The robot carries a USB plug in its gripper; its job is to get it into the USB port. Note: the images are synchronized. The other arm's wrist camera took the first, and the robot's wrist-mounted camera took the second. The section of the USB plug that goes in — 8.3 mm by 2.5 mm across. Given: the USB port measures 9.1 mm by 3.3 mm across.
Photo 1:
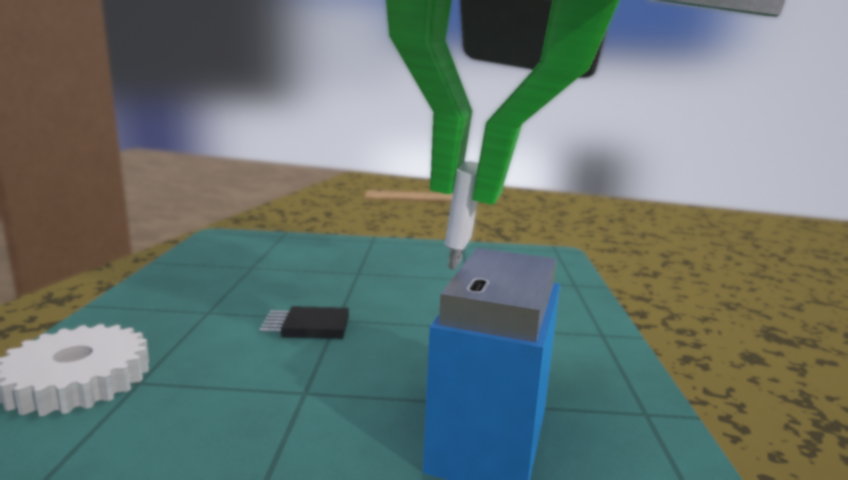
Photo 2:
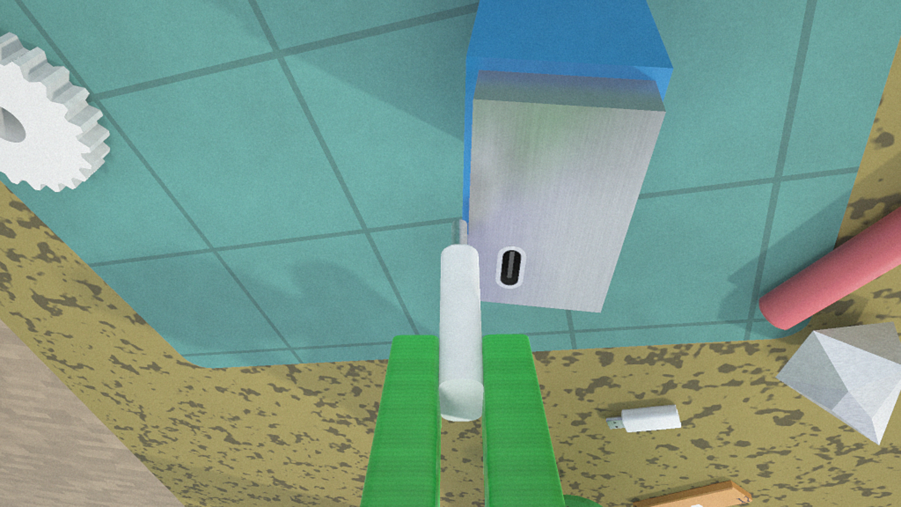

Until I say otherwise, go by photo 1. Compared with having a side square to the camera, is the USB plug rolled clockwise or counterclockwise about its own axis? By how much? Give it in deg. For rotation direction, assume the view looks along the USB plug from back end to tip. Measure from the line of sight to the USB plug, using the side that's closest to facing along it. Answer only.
Clockwise, 11°
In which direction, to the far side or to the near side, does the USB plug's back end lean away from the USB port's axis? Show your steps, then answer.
If it were straight, the USB plug would be seen about 70° from end-on
It's seen about 64° from end-on
Its back end leans 70 - 64 = 6° to the near side, so its tip points to the far side
So: Near side
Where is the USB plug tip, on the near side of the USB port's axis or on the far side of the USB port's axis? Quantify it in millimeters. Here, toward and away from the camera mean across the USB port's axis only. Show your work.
Photo 1: tip at [454, 263], USB port at [478, 285]
Photo 2: tip at [459, 236], USB port at [510, 268]
Let g be the gap along the axis, d the offset away from photo 1's camera, and s the offset to the right in photo 1
s ≈ -7.0 mm
In photo 1 it looks 5.7 mm out along the axis: 0.93 g + 0.37 d + 0.01 s = 5.7
In photo 2 it looks -4.8 mm out along the axis: 0.71 g - 0.69 d - 0.12 s = -4.8
Solving: g = 2.1 mm, d = 10.3 mm
So: Far side, 10.3 mm
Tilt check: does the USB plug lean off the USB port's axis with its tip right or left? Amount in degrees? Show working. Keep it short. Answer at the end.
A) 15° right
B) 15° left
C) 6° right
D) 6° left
Tip at [454, 263]
20 mm back along its center line: [465, 198]
If it were straight, that would be at [458, 195]
The difference has a component of 7.3 px right
At about 3.65 px/mm, that's 7.3 / 3.65 = 2.0 mm
Its back end leans asin(2.0 / 20) = 6° that way, so its tip points left
So: D
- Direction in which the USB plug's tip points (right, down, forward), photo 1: [-0.13, 0.90, 0.41]
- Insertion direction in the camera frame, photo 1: [-0.04, 0.95, 0.30]
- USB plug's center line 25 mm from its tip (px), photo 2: [460, 374]
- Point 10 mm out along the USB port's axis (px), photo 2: [507, 311]
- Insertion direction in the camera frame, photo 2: [0.12, -0.70, 0.70]
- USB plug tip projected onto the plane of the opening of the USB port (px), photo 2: [460, 227]
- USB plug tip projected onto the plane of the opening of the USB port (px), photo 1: [454, 270]
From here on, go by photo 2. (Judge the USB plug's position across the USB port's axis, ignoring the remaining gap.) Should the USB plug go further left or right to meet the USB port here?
right
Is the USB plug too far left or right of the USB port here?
left
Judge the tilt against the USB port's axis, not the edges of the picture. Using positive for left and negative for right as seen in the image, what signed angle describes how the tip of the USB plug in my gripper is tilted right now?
7°
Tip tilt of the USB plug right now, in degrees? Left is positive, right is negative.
+7°
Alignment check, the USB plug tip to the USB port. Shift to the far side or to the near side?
Far side
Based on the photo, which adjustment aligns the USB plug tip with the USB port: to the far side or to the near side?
Far side
